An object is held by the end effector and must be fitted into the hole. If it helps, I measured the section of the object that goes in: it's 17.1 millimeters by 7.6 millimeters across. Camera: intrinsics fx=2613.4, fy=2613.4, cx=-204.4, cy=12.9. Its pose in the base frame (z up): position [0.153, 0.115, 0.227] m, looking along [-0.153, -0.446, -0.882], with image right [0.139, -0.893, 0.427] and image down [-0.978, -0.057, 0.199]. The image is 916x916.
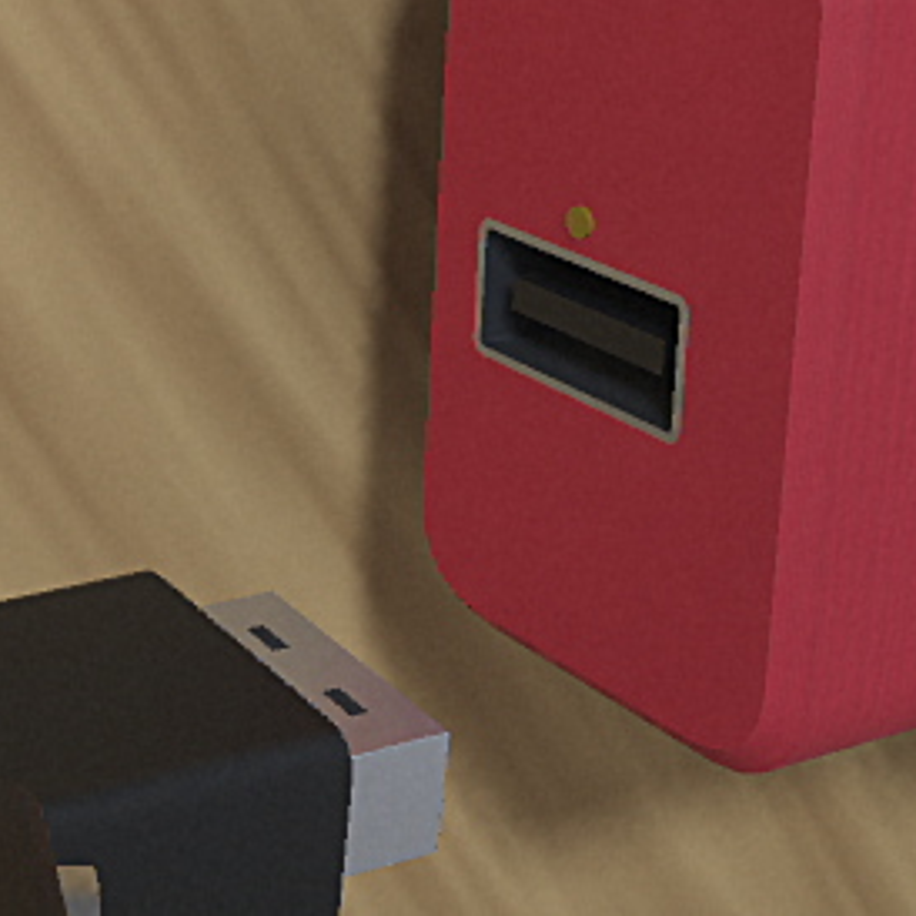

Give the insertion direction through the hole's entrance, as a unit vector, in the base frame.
[0.16, -0.99, 0.00]

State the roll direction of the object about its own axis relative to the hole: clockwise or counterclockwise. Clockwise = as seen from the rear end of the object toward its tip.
clockwise

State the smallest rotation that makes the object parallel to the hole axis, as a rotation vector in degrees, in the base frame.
[1, 0, 0]

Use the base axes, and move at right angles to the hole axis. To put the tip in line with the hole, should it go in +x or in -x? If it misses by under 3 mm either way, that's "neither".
+x

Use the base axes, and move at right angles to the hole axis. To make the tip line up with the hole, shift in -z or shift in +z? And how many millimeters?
8.4 mm -z

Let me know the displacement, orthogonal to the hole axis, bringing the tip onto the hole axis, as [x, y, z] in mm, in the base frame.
[17.3, 2.8, -8.4]

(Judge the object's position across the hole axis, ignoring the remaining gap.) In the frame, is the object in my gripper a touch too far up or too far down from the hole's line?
down

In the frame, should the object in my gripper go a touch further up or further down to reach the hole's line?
up
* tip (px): [353, 715]
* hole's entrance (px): [575, 326]
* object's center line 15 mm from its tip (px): [131, 769]
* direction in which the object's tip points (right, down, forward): [0.91, -0.09, 0.40]
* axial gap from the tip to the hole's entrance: 22.5 mm
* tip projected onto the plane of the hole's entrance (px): [652, 638]
